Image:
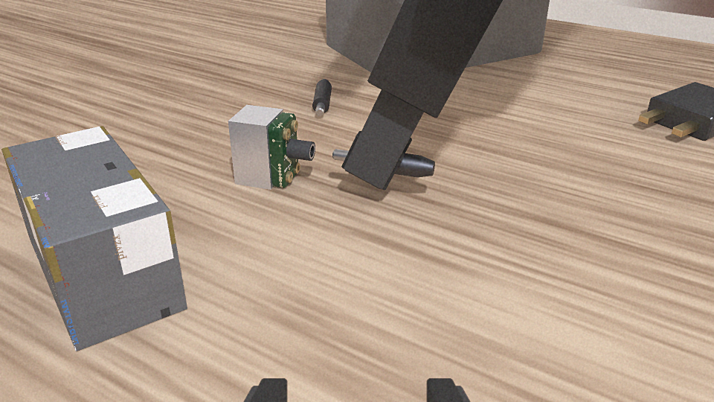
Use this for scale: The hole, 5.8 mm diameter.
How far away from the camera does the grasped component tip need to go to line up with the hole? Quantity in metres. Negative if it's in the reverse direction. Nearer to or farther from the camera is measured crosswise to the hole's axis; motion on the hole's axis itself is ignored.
0.000
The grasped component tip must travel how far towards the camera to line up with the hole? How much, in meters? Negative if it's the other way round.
0.000
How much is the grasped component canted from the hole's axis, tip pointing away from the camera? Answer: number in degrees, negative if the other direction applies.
+0.1
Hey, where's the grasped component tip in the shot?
[333, 154]
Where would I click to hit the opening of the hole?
[312, 151]
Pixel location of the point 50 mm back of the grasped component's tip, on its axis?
[432, 168]
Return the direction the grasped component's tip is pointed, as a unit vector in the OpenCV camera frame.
[-0.96, -0.15, 0.24]
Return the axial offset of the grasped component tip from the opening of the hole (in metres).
0.011 m
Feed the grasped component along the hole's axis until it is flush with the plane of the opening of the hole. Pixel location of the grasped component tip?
[312, 151]
